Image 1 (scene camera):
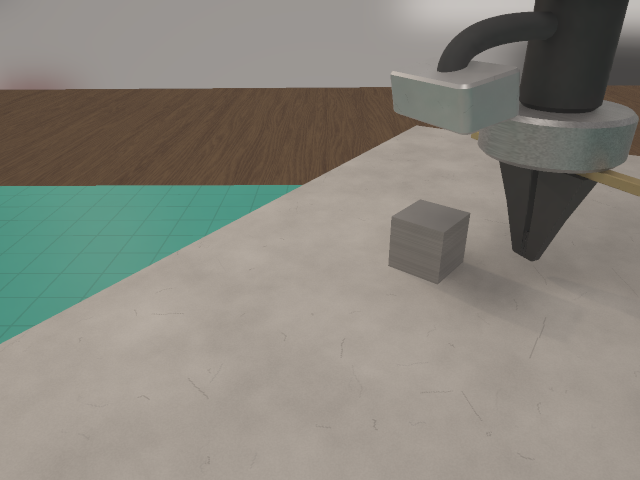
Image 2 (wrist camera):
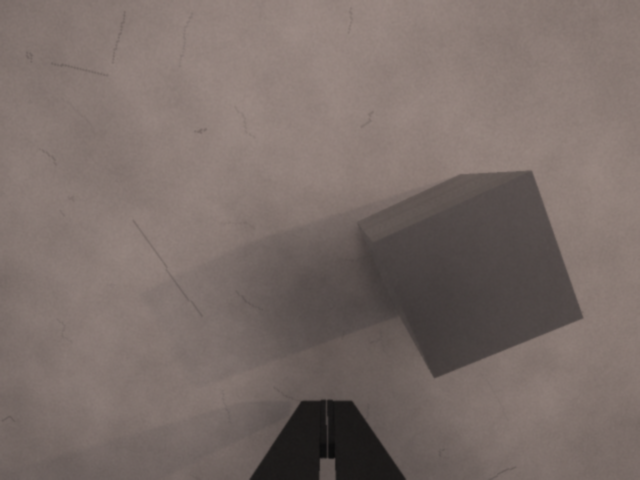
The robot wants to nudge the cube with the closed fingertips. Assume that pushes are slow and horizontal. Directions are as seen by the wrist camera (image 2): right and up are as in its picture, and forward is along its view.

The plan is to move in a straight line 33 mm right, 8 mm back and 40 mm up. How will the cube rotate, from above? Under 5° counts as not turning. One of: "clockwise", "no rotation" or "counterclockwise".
counterclockwise
